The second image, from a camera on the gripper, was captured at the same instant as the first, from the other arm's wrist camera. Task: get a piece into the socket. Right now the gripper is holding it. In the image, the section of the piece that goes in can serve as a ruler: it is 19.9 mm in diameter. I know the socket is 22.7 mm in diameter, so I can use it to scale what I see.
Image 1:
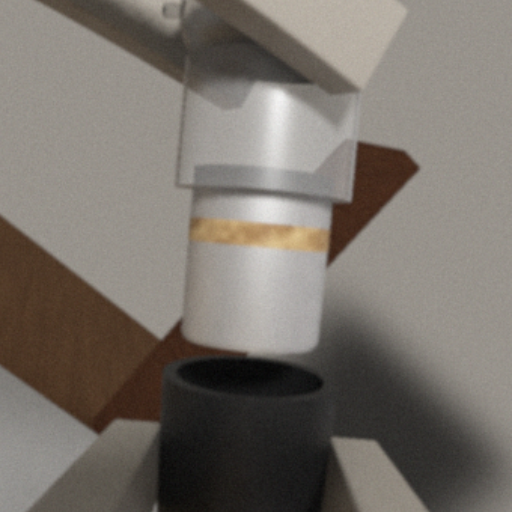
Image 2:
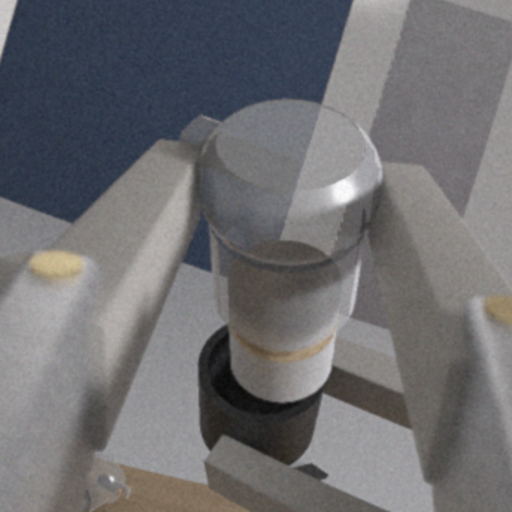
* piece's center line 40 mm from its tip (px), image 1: (274, 67)

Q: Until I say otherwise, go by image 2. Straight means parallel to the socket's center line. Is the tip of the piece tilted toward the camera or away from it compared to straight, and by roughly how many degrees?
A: Toward the camera, 2°
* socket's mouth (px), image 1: (250, 375)

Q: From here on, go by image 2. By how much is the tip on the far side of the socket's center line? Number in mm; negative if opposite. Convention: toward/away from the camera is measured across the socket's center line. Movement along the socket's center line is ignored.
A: -2.3

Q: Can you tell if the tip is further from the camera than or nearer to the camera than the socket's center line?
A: nearer
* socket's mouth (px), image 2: (262, 367)
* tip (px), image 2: (281, 362)
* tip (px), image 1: (249, 341)
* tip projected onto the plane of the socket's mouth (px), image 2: (278, 378)
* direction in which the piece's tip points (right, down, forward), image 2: [-0.02, 0.78, 0.63]

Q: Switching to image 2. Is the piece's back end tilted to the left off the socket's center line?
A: yes
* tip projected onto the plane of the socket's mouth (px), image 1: (245, 382)

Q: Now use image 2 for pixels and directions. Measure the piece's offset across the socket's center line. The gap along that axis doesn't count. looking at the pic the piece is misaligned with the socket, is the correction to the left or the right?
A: to the left

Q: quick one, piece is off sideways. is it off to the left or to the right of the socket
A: to the right
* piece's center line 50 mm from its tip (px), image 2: (289, 167)
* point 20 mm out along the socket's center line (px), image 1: (261, 245)
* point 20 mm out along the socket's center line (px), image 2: (267, 309)
